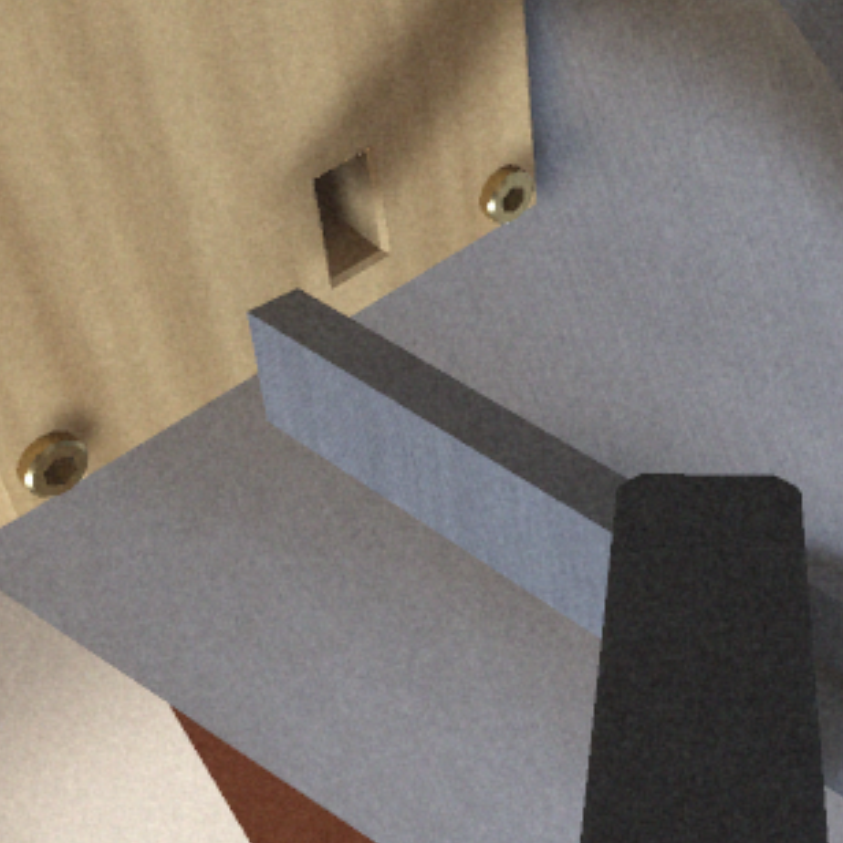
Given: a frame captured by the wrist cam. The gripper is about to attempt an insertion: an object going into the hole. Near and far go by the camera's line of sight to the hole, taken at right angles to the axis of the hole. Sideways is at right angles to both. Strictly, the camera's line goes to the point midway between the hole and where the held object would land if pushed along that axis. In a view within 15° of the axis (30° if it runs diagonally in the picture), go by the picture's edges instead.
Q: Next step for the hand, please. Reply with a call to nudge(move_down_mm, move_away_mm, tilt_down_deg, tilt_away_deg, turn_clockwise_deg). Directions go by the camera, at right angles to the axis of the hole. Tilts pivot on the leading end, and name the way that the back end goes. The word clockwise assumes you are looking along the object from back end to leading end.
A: nudge(-12.9, 4.5, 6, 7, -7)
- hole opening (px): (352, 219)
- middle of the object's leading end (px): (282, 355)
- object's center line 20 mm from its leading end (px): (438, 451)
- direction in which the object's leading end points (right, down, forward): [-0.75, -0.41, 0.52]
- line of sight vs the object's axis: 44 deg
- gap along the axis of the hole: 7.4 mm
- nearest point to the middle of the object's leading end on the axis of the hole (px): (405, 259)
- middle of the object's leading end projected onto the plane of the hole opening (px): (230, 311)
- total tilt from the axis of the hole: 9 deg
